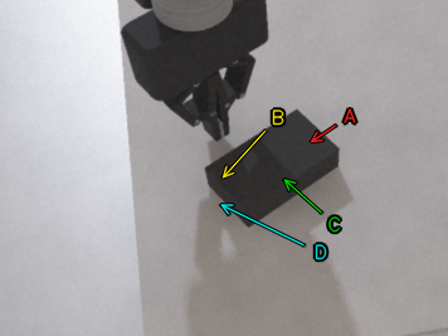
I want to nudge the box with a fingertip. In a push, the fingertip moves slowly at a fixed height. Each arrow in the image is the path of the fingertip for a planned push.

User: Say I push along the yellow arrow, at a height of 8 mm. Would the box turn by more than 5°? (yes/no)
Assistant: yes
